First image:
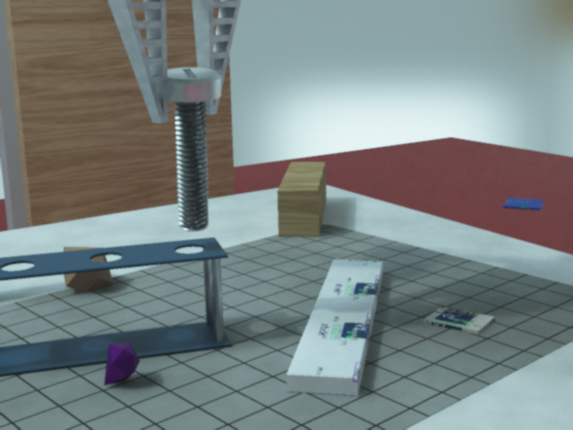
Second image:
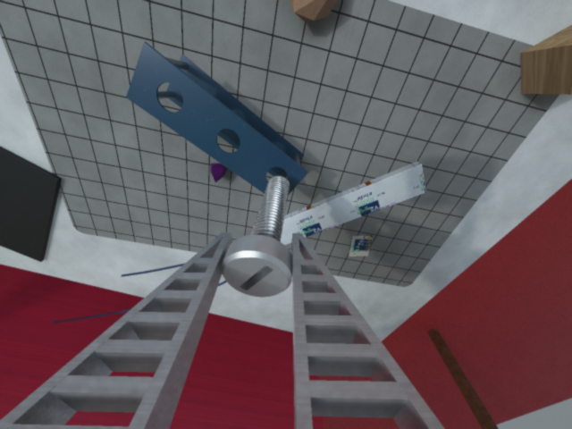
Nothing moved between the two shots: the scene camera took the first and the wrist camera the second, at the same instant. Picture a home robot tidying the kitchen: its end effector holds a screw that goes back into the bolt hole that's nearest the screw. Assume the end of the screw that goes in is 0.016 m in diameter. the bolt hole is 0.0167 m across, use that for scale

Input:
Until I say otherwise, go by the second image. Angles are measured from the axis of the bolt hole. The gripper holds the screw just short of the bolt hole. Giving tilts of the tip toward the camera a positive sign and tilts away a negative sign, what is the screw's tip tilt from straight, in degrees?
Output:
+6.8°

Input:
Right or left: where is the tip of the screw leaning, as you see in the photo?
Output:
right

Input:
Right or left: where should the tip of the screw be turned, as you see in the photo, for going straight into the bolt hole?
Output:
left
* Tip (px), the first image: (193, 226)
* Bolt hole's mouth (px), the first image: (190, 248)
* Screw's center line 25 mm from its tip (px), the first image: (192, 180)
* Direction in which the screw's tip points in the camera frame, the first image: [-0.02, 0.93, 0.37]
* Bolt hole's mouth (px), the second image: (276, 177)
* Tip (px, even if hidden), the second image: (279, 184)
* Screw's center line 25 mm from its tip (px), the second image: (274, 204)
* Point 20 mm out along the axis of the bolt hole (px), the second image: (275, 187)
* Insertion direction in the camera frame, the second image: [0.01, -0.52, 0.86]
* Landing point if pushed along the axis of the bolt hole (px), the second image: (279, 179)
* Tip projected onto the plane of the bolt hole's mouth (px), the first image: (194, 248)

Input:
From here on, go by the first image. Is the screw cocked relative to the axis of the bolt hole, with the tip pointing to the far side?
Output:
Yes

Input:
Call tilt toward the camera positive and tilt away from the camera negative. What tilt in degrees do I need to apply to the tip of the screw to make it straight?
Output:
+7.7°
